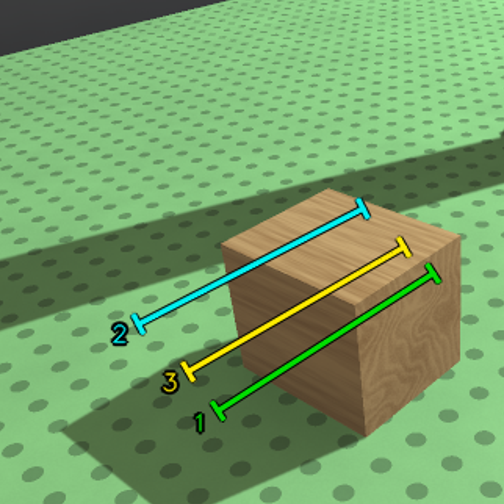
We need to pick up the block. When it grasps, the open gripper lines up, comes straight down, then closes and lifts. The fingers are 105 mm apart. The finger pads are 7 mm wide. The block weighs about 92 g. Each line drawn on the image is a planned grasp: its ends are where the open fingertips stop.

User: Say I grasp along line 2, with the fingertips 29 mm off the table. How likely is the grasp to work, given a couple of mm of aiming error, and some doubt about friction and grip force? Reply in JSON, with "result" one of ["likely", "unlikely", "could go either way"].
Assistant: {"result": "unlikely"}
